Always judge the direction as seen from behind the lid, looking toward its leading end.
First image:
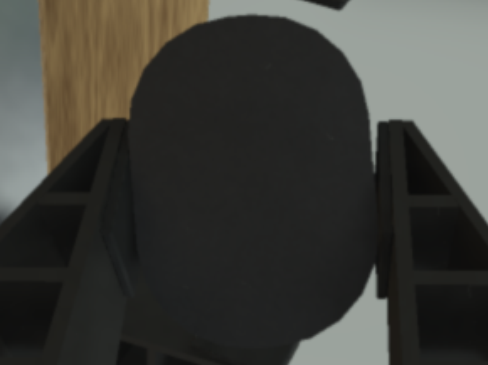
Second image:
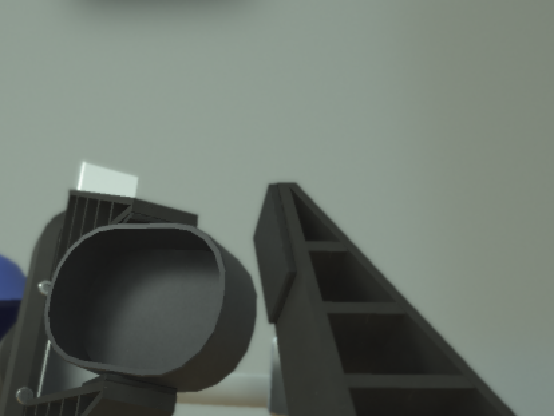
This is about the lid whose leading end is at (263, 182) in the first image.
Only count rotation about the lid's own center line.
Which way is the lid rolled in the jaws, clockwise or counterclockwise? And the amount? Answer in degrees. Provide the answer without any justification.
counterclockwise, 5°
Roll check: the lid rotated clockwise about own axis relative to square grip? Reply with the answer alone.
no
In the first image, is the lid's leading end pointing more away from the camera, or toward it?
away
